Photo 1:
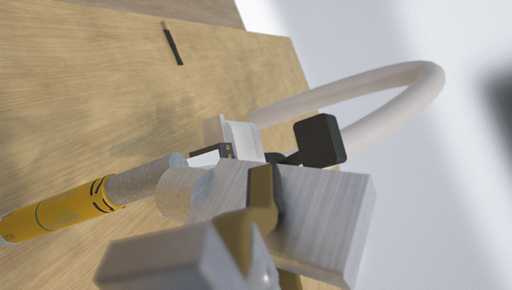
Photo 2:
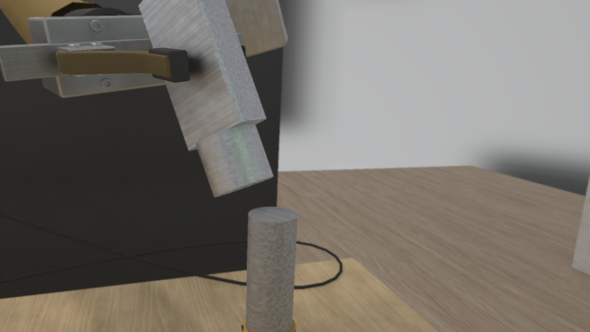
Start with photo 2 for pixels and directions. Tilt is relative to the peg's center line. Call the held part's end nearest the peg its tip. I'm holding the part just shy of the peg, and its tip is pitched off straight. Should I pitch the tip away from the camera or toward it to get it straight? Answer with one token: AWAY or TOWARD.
AWAY

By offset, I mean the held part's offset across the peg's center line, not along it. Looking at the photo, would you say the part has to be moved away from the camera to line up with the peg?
No

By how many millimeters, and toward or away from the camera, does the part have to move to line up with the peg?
15.5 mm toward the camera.

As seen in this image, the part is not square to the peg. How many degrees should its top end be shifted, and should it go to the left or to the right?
20.9 degrees, to the right

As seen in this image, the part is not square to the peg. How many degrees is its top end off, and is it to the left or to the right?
20.9 degrees, to the left

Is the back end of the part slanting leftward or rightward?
It slants leftward.

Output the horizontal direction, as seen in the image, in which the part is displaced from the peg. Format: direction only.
left

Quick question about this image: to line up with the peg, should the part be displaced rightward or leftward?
It should be displaced rightward.
